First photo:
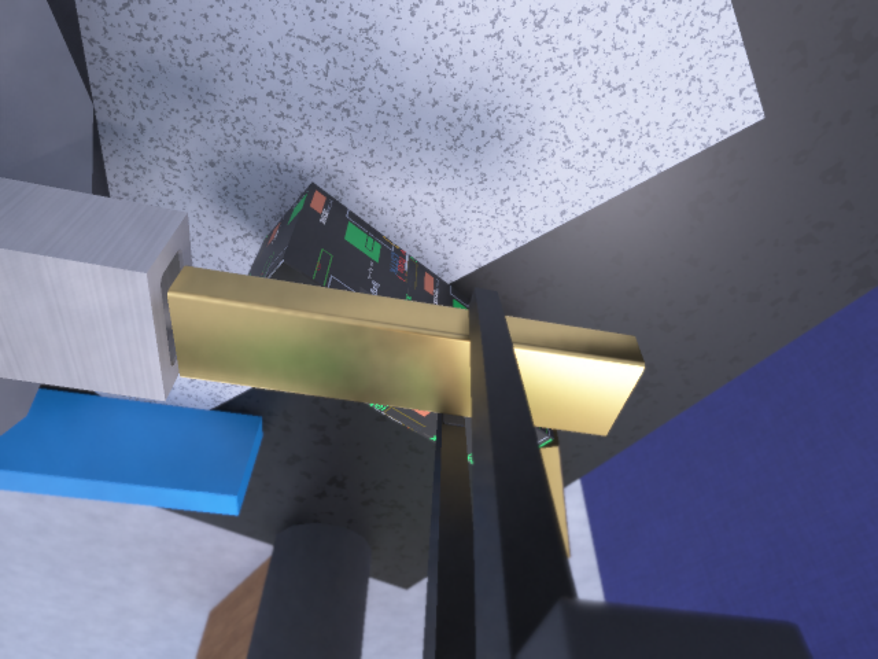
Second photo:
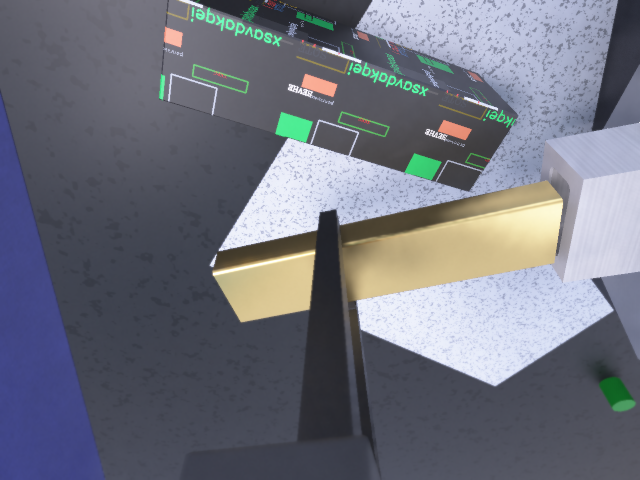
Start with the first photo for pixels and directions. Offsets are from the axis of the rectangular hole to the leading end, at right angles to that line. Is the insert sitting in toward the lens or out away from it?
in
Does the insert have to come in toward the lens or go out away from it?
out
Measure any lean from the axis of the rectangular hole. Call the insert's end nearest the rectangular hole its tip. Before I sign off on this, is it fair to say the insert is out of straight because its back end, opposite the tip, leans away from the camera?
No
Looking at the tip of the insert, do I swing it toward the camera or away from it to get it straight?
Toward
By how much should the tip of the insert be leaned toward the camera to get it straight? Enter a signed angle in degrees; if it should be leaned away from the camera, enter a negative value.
2.2°
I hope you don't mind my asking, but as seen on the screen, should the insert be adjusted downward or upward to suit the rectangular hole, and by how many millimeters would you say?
Upward, 3.5 mm
